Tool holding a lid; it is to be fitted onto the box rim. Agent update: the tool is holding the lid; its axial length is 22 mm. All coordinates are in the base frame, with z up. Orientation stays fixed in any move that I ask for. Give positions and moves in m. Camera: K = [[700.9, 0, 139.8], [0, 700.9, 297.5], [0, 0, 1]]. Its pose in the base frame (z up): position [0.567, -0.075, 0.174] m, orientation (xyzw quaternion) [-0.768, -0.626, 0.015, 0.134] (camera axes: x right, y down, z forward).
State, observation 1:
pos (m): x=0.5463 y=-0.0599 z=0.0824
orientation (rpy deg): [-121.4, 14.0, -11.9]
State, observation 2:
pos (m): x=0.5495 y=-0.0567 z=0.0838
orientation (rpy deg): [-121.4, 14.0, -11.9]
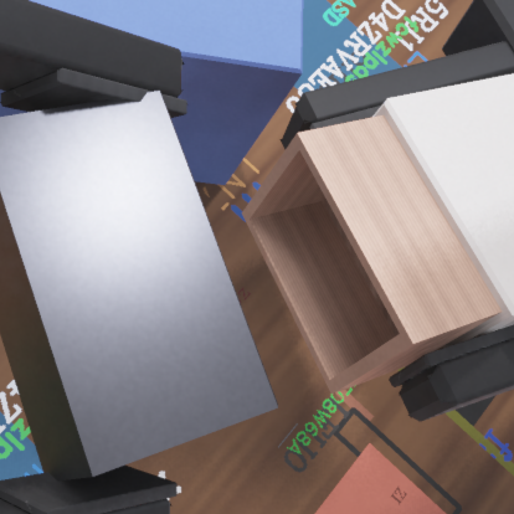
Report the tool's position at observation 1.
x=0.5463 y=-0.0599 z=0.0824
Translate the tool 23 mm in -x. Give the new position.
x=0.5265 y=-0.0567 z=0.0838
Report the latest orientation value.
[-121.4, 14.0, -11.9]
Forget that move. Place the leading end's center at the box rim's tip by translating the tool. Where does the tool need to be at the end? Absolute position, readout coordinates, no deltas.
x=0.5496 y=-0.0319 z=0.0720
